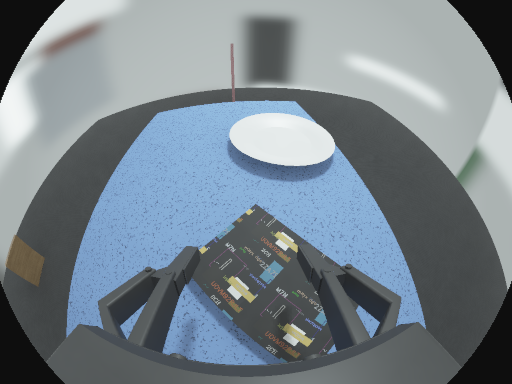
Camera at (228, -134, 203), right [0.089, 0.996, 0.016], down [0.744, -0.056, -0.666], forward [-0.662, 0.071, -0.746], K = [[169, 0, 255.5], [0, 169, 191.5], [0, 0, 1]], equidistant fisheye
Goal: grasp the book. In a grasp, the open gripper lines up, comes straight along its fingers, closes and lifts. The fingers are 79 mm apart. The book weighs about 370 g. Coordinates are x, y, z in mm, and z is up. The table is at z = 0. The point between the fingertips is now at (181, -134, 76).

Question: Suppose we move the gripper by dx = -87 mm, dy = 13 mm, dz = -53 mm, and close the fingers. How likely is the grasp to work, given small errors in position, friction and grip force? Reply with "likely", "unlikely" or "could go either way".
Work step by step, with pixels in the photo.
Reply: Open fingertips: (225, 206) and (284, 205)
Their height above the table: 23 mm
Way in: clear.
The fingers overlap it by 4 mm from their tips.
They meet a corner or a slope.
That's too steep for friction to hold.
Answer: unlikely

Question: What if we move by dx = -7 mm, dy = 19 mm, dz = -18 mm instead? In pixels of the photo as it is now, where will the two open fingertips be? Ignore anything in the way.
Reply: (225, 252) and (309, 249)

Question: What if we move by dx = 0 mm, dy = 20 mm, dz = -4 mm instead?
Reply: (224, 254) and (317, 250)

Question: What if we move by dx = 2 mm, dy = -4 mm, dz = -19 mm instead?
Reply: (200, 262) and (287, 261)

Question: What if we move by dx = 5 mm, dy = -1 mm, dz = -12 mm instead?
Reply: (202, 263) and (294, 262)

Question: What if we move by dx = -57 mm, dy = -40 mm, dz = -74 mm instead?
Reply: (189, 234) and (246, 235)

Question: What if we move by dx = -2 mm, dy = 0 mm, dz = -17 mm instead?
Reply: (204, 258) and (292, 256)

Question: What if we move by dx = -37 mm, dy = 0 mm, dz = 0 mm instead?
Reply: (202, 216) and (288, 214)
